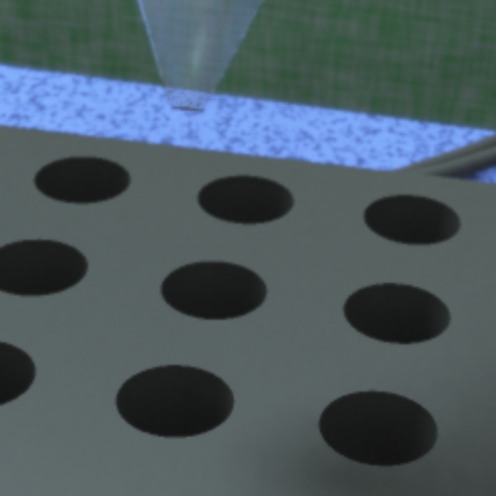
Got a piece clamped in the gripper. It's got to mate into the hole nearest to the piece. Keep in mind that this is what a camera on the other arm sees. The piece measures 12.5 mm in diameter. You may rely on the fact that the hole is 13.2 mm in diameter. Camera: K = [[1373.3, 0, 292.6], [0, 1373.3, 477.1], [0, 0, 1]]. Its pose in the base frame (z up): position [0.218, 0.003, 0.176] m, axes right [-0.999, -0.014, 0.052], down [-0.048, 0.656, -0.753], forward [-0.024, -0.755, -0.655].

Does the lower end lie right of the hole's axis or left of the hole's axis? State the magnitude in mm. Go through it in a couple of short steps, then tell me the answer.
Lower end at (186, 108), hole at (175, 400)
Gap along the axis ≈ 36.0 mm
Pushed straight in, it lands at (186, 410)
Its miss has a component of 11.3 px right
Scale that way ≈ 9.01 px/mm
Offset = 11.3 / 9.01 = 1.3 mm
Answer: 1.3 mm right
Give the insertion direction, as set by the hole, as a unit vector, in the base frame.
[0.00, 0.00, -1.00]
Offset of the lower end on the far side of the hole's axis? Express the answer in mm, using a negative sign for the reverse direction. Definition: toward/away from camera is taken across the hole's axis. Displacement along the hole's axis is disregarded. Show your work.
Lower end at (186, 108), hole at (175, 400)
Gap along the axis ≈ 36.0 mm
Pushed straight in, it lands at (186, 410)
Its miss has a component of 9.9 px towards the camera
Scale that way ≈ 5.55 px/mm
Offset = 9.9 / 5.55 = 1.8 mm
Answer: -1.8
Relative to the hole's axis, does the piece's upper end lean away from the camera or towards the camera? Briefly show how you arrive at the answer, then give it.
If it were straight, the piece would be seen about 64° from end-on
It's seen about 83° from end-on
Its upper end leans 83 - 64 = 19° away from the camera, so its lower end points towards the camera
Answer: Away
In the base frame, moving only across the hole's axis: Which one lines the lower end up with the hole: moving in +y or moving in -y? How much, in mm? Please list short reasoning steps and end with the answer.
Move right ≈ -1.3 mm, along [-1.00, -0.08, 0.00]
Move away from the camera ≈ 1.8 mm, along [0.08, -1.00, 0.00]
y: -1.3 × -0.08 + 1.8 × -1.0 = -1.7 mm
Answer: 1.7 mm -y
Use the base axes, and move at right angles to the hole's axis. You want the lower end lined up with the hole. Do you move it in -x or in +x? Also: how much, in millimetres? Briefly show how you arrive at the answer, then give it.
Move right ≈ -1.3 mm, along [-1.00, -0.08, 0.00]
Move away from the camera ≈ 1.8 mm, along [0.08, -1.00, 0.00]
x: -1.3 × -1.0 + 1.8 × 0.08 = 1.4 mm
Answer: 1.4 mm +x
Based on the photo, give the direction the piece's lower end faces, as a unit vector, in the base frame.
[0.07, 0.33, -0.94]
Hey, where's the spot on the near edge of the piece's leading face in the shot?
(187, 111)
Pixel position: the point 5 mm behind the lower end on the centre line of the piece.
(192, 53)
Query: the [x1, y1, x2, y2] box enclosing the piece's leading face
[170, 106, 203, 111]
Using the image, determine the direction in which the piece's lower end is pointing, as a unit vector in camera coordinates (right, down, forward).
[-0.12, 0.92, 0.36]
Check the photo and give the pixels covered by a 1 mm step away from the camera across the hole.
5.5
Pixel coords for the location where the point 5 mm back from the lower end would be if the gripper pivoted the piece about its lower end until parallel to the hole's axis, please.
(187, 58)
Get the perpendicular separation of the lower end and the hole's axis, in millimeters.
2.2
